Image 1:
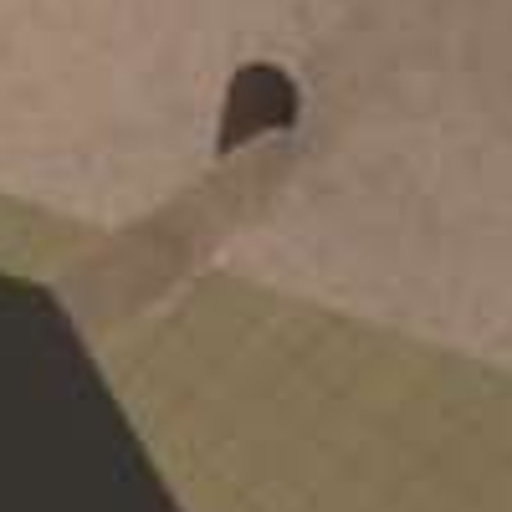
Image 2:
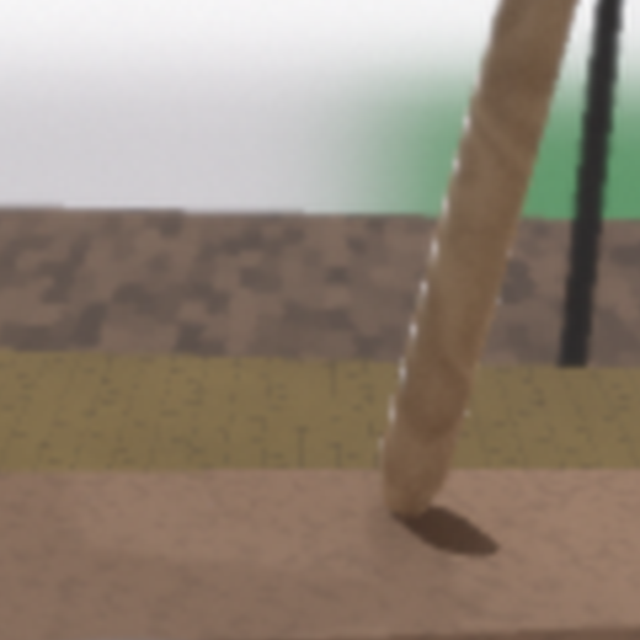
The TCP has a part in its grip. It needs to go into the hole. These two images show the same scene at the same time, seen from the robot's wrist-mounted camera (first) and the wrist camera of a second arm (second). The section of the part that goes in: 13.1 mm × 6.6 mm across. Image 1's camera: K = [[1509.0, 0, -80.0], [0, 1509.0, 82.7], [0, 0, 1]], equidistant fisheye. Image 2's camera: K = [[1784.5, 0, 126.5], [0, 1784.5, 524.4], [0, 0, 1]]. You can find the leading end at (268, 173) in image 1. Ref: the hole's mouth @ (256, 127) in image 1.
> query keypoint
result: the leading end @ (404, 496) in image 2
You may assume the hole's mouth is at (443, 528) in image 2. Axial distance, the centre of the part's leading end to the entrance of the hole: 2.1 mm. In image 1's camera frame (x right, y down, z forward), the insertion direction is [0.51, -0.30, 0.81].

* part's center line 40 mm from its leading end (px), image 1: (124, 280)
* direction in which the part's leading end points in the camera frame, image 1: [0.49, -0.15, 0.86]
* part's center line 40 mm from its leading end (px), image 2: (511, 97)
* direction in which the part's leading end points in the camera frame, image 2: [-0.16, 0.86, 0.48]
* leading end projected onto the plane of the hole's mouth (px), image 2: (400, 515)
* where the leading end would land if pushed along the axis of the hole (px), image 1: (274, 166)

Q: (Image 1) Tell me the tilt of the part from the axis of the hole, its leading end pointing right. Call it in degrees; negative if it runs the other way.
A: -1.2

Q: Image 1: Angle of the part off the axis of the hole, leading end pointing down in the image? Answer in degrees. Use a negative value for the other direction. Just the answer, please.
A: 8.8

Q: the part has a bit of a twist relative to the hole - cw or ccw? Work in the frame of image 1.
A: cw

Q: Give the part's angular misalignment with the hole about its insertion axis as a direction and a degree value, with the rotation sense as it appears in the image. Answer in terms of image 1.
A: clockwise 29.4 deg

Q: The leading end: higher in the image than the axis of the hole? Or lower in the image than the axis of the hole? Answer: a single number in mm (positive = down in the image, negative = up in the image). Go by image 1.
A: 3.9

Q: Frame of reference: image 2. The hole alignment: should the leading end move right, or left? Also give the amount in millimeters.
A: right, 4.2 mm

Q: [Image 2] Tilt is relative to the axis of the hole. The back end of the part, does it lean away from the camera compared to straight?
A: No
